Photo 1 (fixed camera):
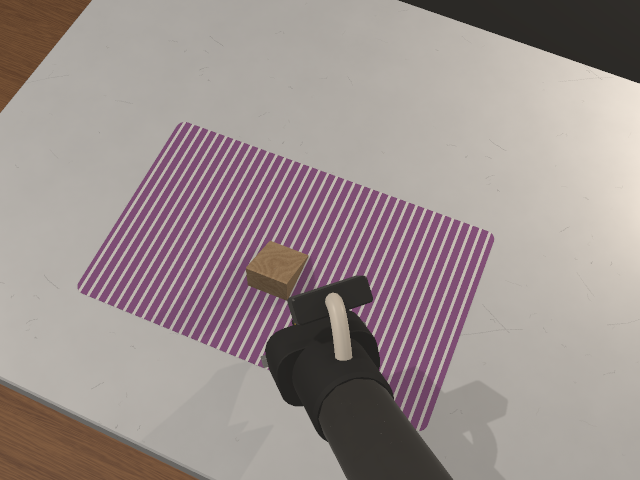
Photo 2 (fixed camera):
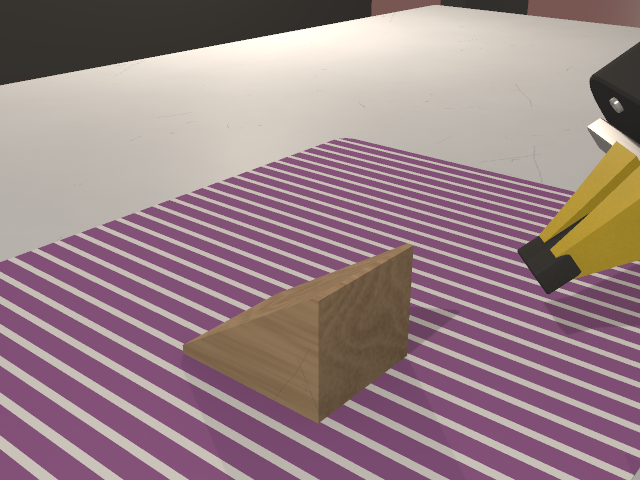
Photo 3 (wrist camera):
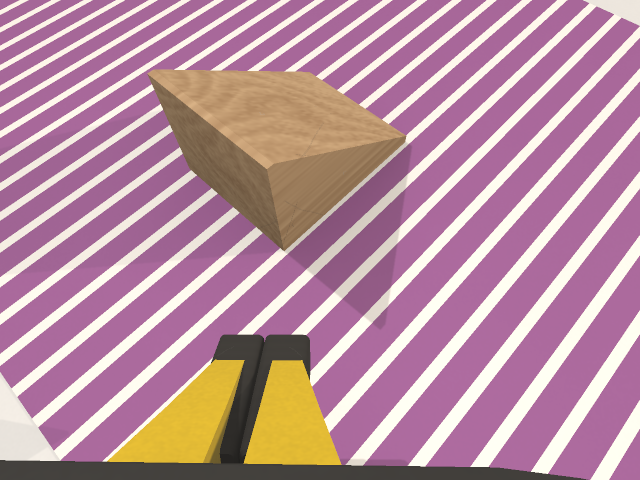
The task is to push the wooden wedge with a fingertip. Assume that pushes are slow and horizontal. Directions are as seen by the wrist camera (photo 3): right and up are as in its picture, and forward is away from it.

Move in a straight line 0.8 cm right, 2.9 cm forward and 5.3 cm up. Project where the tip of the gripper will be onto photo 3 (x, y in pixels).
[310, 120]

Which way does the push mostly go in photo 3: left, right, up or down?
up

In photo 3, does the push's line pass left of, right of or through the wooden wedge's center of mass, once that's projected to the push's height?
Right of it

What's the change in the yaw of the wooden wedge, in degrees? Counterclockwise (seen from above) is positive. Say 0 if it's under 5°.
13
